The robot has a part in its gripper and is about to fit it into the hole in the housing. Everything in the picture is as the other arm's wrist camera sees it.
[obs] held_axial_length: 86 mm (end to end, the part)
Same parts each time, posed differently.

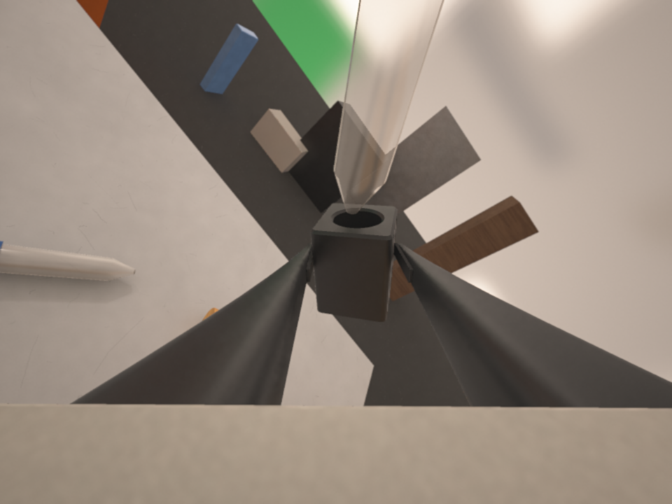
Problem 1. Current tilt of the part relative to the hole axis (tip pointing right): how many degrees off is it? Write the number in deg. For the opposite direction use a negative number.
-11
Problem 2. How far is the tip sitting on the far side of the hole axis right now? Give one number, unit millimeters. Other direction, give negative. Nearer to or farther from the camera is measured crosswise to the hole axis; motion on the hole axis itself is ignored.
-2
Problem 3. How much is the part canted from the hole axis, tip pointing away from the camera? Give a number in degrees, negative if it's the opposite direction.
18
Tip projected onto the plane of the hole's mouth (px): (351, 218)

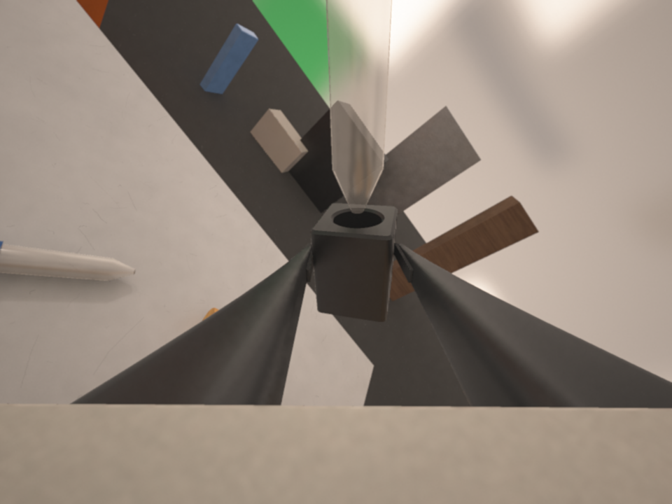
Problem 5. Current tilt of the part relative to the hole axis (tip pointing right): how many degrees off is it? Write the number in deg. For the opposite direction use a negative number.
0
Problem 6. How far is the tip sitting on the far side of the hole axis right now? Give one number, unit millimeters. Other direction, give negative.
0
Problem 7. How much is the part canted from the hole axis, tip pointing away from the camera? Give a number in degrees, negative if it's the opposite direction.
0
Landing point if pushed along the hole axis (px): (357, 217)

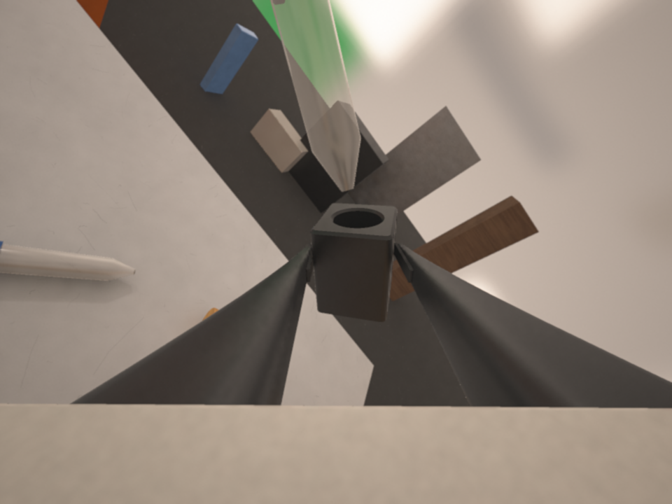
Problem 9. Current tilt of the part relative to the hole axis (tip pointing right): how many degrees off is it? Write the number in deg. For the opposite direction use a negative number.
14
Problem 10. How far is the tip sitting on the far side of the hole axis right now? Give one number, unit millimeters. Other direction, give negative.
1
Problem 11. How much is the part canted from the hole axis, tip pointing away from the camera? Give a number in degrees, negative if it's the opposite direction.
-14
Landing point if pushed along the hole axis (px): (347, 216)

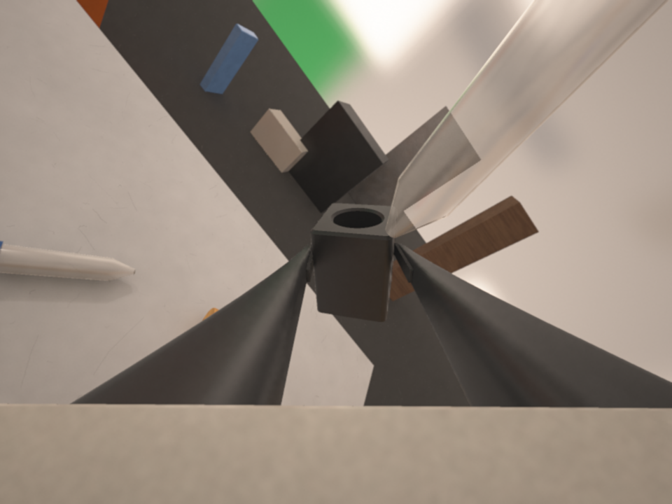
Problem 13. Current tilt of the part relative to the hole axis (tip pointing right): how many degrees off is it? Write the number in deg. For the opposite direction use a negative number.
-31
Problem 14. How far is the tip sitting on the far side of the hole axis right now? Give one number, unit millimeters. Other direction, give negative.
-17
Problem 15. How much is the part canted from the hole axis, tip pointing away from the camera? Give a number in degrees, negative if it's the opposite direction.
12
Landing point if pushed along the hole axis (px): (390, 236)

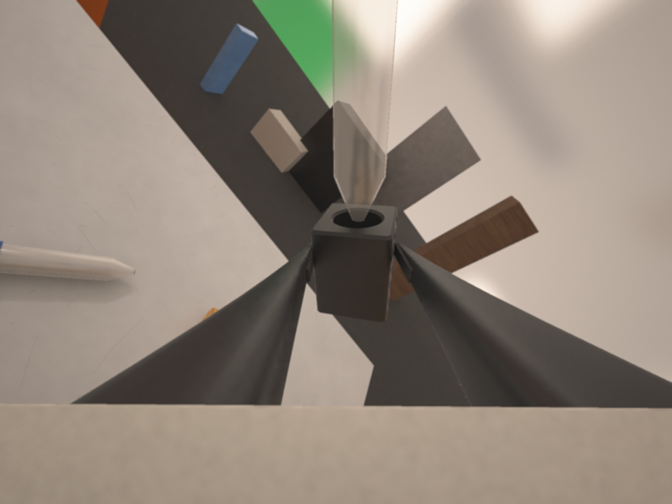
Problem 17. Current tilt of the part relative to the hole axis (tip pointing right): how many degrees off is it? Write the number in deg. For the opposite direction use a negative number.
-1
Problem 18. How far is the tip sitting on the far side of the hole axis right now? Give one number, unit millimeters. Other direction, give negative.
-3
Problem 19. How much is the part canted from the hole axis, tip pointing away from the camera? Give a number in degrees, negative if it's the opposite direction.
-3
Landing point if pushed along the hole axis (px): (358, 220)

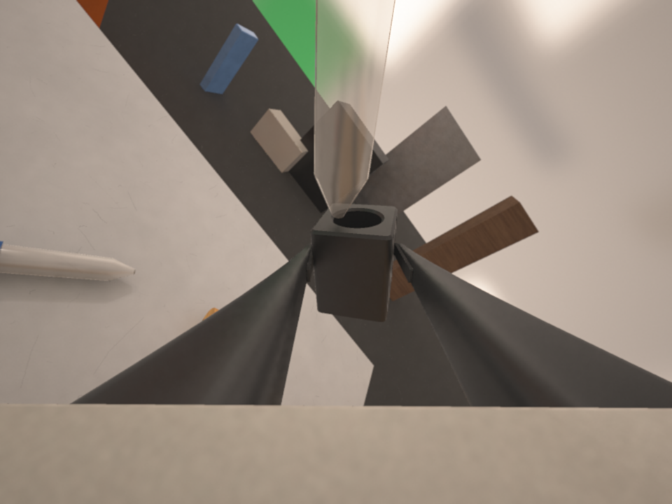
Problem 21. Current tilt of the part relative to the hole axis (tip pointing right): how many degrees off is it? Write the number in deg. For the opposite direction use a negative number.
-6
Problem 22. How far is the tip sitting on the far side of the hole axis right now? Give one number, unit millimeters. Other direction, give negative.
-5
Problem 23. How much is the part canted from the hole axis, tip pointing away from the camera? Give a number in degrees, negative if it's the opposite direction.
12
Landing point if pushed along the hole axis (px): (338, 221)
